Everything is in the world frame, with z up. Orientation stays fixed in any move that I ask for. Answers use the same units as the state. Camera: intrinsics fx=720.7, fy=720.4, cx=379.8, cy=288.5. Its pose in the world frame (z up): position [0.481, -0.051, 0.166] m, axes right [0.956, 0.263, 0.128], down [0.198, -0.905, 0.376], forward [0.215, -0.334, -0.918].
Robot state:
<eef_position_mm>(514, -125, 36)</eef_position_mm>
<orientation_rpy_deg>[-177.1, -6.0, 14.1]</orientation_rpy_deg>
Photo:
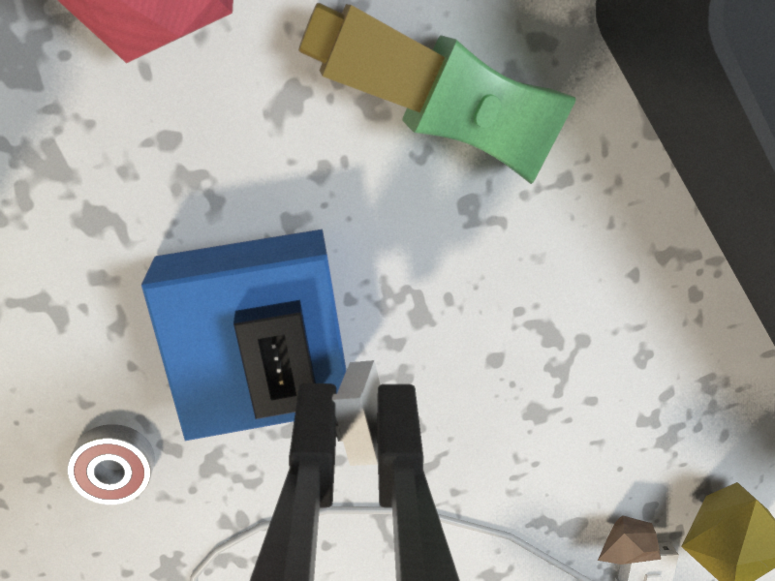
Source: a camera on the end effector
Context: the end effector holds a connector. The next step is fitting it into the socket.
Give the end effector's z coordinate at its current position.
36 mm

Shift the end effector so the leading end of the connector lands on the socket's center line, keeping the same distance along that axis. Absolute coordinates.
(493, -125, 36)
